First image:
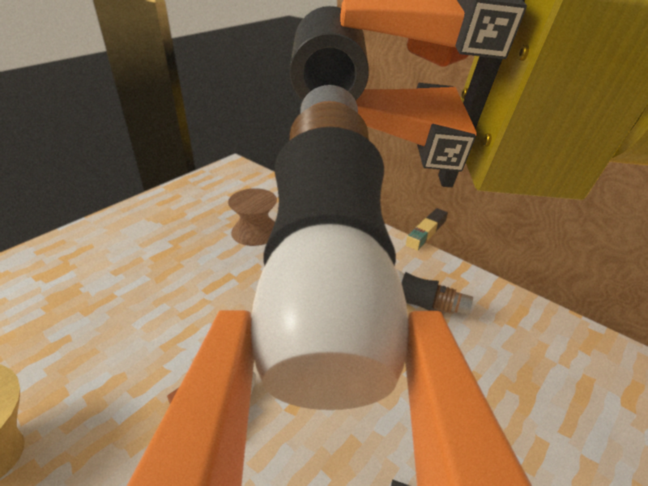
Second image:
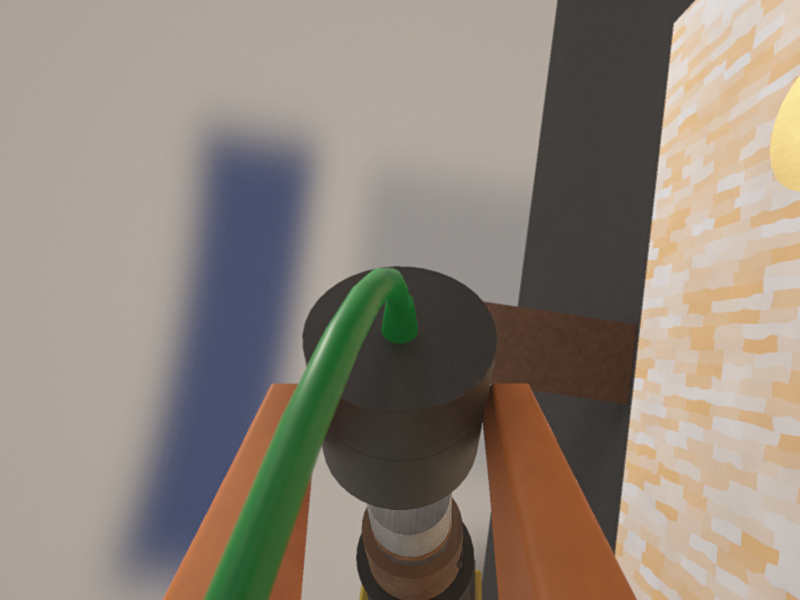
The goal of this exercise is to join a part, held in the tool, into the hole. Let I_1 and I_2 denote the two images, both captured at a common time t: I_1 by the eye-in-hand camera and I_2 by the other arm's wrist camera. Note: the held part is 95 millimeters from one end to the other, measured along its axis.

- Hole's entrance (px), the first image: x=329, y=74
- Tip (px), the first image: x=329, y=110
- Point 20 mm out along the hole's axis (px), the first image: x=329, y=100
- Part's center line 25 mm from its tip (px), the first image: x=329, y=156
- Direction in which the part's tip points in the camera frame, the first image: [0.01, -0.74, 0.67]
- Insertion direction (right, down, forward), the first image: [0.01, -0.70, 0.71]
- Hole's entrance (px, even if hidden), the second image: x=400, y=435
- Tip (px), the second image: x=408, y=493
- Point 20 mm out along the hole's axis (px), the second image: x=400, y=485
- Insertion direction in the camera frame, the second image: [0.00, -0.71, -0.70]
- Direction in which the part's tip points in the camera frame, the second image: [-0.06, -0.72, -0.70]
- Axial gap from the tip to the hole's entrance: 23.4 mm
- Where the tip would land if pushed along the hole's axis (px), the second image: x=410, y=436
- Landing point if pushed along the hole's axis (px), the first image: x=329, y=79
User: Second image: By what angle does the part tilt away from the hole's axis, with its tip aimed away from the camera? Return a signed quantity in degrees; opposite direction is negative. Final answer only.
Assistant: +1
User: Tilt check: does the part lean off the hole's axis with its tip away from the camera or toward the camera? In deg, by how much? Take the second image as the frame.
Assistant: 1° away
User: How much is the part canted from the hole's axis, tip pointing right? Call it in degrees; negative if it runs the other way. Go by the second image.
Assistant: -3
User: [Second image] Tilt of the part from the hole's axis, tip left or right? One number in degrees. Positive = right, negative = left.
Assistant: -3
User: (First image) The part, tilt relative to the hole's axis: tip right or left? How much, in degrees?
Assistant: 0°
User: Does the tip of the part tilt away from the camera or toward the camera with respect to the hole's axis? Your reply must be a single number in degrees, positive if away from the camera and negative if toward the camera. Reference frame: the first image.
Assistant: -3
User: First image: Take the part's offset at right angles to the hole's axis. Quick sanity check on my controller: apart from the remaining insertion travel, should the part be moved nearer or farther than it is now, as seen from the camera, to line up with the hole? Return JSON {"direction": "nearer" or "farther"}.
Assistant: {"direction": "nearer"}
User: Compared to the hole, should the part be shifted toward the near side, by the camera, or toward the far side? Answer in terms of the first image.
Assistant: Toward the near side, 1.9 mm.
